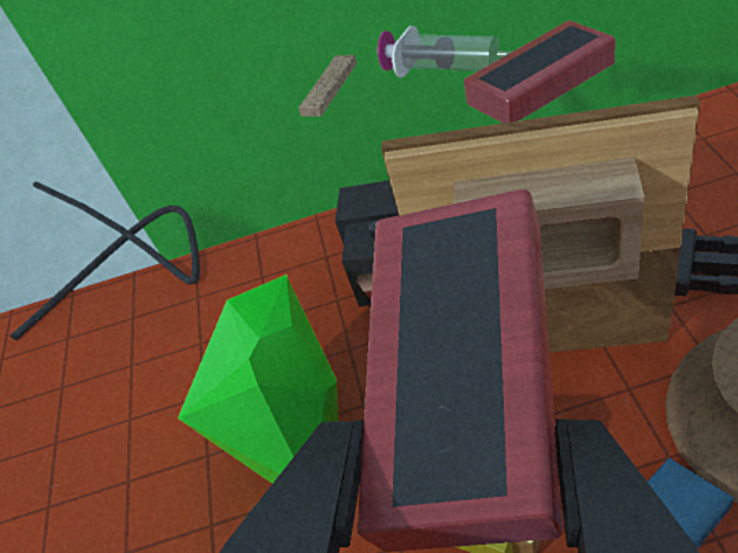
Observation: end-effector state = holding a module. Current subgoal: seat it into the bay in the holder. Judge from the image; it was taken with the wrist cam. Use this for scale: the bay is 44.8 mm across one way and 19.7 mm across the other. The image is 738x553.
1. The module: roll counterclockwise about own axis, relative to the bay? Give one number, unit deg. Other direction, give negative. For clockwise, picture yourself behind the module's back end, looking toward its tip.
7
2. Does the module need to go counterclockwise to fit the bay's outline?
No
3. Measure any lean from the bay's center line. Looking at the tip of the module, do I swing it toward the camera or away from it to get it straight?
Away
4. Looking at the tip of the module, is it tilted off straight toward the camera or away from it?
Toward
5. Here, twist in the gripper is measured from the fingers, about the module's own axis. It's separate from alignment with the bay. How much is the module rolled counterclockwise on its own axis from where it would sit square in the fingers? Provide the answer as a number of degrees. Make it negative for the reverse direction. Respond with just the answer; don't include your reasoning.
14
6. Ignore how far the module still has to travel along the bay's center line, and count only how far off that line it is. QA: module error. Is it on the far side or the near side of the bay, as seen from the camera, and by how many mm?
Near side, 31.2 mm
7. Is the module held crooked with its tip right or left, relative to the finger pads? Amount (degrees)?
left, 1 degree
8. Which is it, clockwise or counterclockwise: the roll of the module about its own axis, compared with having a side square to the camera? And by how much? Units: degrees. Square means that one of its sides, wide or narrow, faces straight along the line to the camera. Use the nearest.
counterclockwise, 16 degrees
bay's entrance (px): (549, 250)
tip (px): (458, 225)
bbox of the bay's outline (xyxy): [476, 217, 621, 281]
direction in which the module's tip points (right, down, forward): [0.00, -0.90, 0.44]
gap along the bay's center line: 23.2 mm
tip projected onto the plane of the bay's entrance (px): (458, 174)
